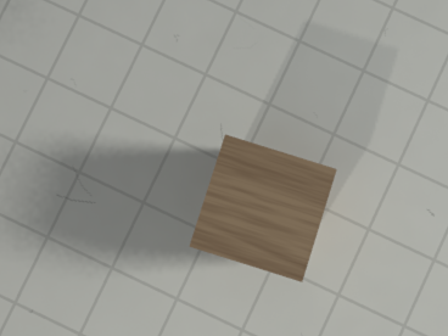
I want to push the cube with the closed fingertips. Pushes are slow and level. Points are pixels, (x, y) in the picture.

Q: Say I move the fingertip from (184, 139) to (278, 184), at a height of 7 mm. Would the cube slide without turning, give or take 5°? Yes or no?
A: No
